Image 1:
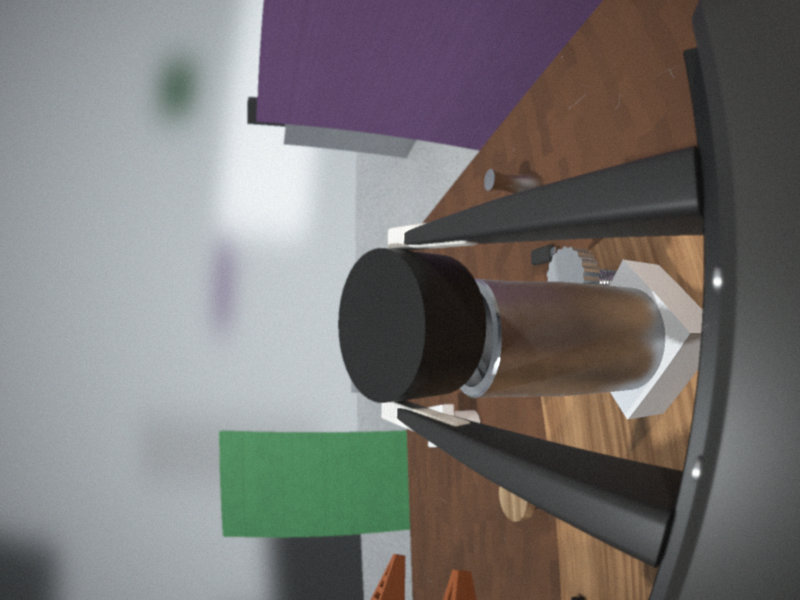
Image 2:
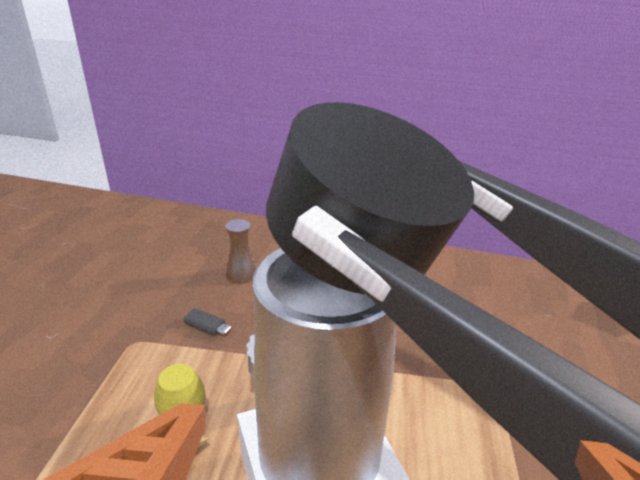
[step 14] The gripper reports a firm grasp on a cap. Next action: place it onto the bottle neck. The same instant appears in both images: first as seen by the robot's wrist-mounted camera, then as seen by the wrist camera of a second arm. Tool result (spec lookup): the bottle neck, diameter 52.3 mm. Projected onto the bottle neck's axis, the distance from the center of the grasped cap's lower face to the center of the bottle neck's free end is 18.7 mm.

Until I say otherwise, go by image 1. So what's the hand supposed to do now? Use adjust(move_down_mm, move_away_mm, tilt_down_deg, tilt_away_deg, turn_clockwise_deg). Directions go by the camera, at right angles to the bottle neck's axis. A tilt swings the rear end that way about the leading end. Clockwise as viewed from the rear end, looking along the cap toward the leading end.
adjust(5.3, 5.0, -2, 20, 0)
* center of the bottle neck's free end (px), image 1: (470,338)
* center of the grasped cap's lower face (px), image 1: (434,324)
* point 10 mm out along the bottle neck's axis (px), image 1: (449,337)
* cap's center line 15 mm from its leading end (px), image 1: (406,325)
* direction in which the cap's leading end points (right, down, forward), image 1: [0.80, 0.02, 0.60]
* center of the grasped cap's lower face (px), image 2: (349,227)
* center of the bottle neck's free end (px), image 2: (327,276)
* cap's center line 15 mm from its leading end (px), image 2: (366,193)
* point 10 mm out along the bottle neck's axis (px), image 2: (328,252)
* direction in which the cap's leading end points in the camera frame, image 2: [-0.31, 0.69, 0.65]
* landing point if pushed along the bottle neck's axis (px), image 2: (346,272)
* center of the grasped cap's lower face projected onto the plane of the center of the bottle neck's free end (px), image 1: (475,325)
